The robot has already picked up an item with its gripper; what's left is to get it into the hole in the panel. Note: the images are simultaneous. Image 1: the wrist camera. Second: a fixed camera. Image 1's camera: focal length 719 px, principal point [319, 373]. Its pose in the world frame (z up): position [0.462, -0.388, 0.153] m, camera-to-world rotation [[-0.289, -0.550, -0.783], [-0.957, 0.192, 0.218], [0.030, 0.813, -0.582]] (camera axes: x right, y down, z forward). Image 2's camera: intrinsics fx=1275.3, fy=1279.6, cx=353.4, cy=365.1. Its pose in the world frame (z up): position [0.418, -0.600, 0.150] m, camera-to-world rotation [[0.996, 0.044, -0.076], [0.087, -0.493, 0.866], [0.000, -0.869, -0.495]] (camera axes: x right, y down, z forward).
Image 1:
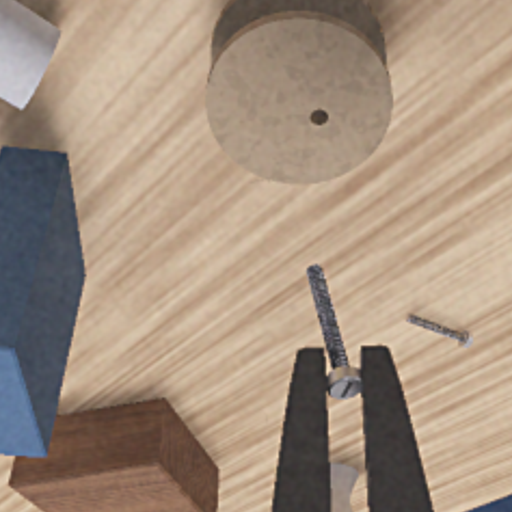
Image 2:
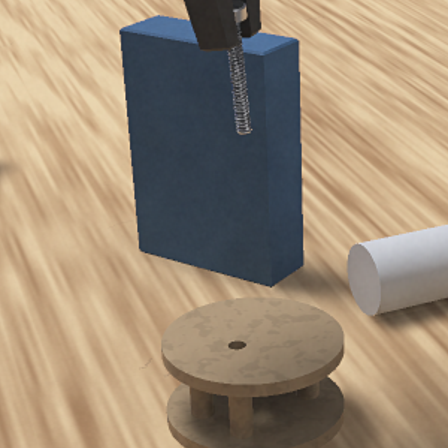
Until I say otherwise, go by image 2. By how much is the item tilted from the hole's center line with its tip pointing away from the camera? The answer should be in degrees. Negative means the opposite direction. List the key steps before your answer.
If it were straight, the item would be seen about 71° from end-on
It's seen about 62° from end-on
Its tail end leans 71 - 62 = 9° toward the camera, so its tip points away from the camera
Final answer: 9

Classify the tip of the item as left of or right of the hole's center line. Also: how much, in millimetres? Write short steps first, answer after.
Tip at [244, 131], hole at [237, 345]
Gap along the axis ≈ 47.0 mm
Pushed straight in, it lands at [253, 342]
Its miss has a component of 16.4 px right
Scale that way ≈ 4.71 px/mm
Offset = 16.4 / 4.71 = 3.5 mm
Final answer: Right, 3.5 mm

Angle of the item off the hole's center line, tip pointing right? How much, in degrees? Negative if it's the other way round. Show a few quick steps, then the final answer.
Tip at [244, 131]
10 mm back along its center line: [238, 84]
If it were straight, that would be at [241, 80]
The difference has a component of 3.1 px left
At about 5.25 px/mm, that's 3.1 / 5.25 = 0.6 mm
Its tail end leans asin(0.6 / 10) = 3° that way, so its tip points right
Final answer: 3

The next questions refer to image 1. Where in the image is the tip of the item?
[314, 269]

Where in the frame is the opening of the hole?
[319, 117]

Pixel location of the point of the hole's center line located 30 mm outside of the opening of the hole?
[324, 213]

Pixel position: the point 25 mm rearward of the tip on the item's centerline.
[345, 385]

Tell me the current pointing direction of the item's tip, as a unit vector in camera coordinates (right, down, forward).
[-0.19, -0.79, 0.59]

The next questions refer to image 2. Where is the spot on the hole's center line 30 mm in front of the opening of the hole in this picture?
[230, 214]

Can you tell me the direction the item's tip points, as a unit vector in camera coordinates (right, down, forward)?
[0.04, 0.78, 0.63]

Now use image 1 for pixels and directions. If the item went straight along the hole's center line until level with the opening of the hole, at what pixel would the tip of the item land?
[308, 106]

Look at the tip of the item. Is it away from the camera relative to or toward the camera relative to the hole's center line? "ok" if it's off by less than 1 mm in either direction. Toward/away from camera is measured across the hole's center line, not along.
Toward

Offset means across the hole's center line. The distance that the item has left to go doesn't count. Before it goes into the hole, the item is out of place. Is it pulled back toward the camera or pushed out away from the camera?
Pulled back

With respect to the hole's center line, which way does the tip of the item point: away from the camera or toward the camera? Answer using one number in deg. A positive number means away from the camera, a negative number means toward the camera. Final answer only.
1
